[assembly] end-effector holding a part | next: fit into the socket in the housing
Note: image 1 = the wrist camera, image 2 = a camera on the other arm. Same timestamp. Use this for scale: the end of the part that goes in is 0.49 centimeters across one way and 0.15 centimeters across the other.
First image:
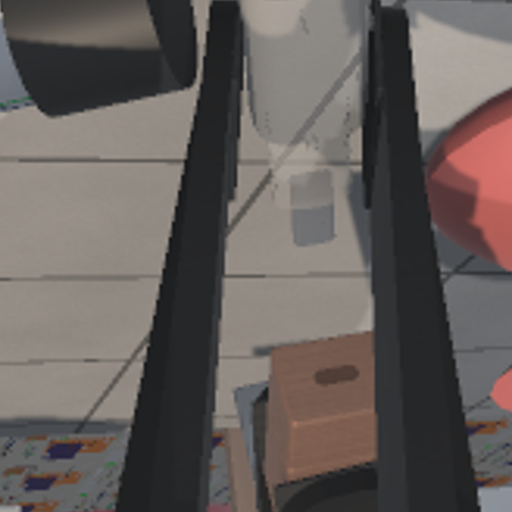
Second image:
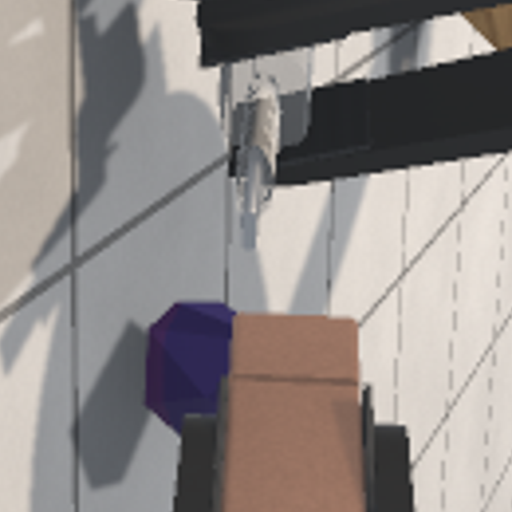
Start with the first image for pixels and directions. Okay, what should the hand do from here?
Swing the part's back end 4° to the right and 4° further from the camera, pivoting on its tip. Roll it 2° anticlockwise, as seen from its back end. Shift the part 4.1 mm to the right and 3.4 mm nearer to the camera. Then push it straight in.

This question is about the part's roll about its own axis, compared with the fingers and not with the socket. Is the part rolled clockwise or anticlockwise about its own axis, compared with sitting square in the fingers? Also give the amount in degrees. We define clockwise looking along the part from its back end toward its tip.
anticlockwise, 13°

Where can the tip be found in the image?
(314, 239)

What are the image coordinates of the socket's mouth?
(336, 375)

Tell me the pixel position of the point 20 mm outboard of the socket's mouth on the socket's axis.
(347, 274)

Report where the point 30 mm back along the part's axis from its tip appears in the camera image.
(305, 67)

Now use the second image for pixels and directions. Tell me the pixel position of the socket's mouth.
(291, 378)

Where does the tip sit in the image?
(248, 231)

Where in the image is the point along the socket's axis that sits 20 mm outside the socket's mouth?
(293, 262)

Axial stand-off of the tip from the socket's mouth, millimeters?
21.2 mm

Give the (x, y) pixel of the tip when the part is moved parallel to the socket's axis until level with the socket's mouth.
(241, 351)

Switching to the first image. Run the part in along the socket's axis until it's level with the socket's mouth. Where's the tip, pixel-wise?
(305, 346)

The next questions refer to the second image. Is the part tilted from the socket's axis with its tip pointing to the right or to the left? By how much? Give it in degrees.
left, 2°

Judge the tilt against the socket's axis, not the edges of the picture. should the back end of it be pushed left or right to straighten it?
left
